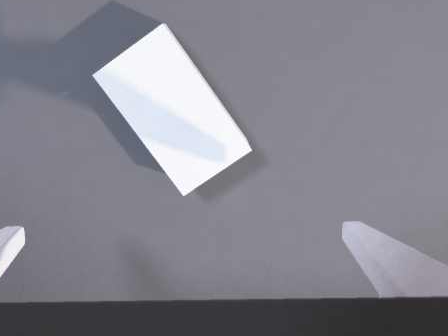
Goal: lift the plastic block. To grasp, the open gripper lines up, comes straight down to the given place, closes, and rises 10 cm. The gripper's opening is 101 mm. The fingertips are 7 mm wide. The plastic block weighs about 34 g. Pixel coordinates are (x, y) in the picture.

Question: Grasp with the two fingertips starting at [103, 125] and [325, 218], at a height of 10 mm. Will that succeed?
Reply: No.
